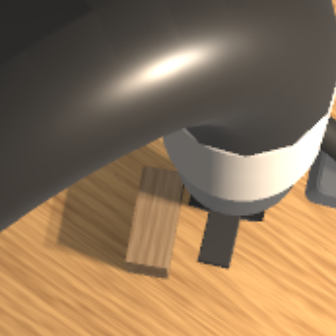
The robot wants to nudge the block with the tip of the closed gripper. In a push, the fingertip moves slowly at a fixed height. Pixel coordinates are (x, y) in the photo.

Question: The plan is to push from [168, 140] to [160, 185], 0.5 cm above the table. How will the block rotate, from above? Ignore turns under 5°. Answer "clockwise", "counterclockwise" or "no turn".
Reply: no turn
